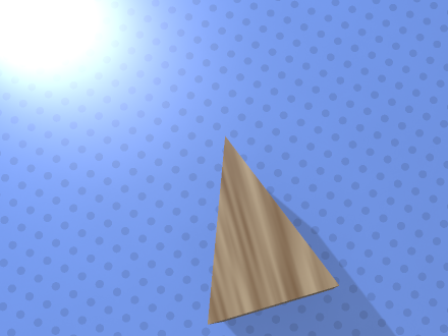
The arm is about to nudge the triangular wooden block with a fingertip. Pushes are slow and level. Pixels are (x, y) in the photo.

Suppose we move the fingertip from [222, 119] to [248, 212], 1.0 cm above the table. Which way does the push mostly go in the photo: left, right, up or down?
down

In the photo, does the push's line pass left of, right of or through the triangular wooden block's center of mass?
Through it

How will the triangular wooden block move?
It slides along with almost no turn.
